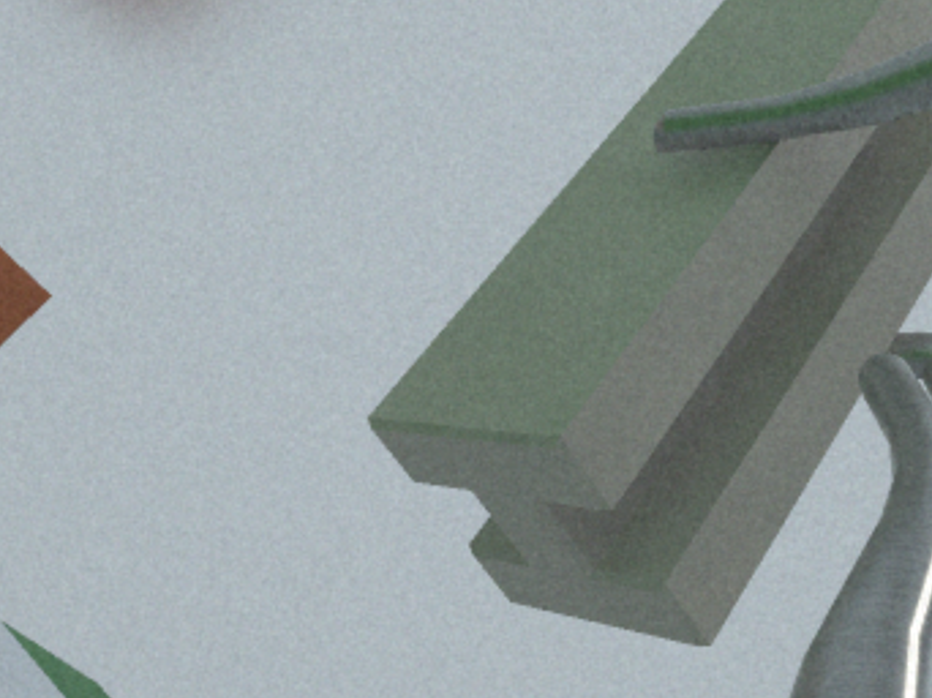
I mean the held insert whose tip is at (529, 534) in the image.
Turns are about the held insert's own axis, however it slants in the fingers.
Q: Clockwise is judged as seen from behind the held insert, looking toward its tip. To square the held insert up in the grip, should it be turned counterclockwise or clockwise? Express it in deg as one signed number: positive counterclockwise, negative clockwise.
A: 17
